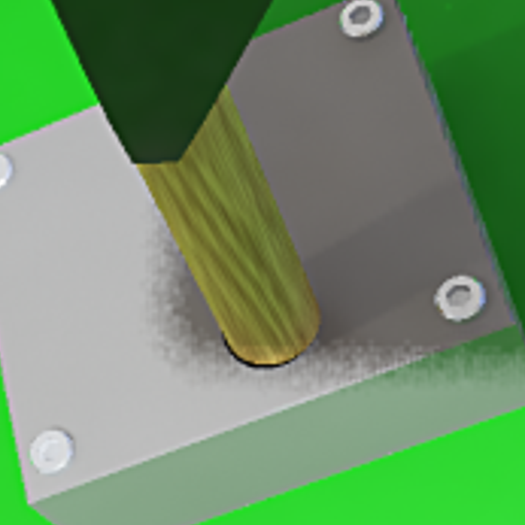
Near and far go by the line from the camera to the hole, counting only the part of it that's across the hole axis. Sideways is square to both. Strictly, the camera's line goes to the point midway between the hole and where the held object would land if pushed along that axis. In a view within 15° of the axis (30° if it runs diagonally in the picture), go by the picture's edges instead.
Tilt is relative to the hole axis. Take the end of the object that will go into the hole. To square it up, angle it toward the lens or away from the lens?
Away from the lens
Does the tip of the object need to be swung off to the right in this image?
Yes.
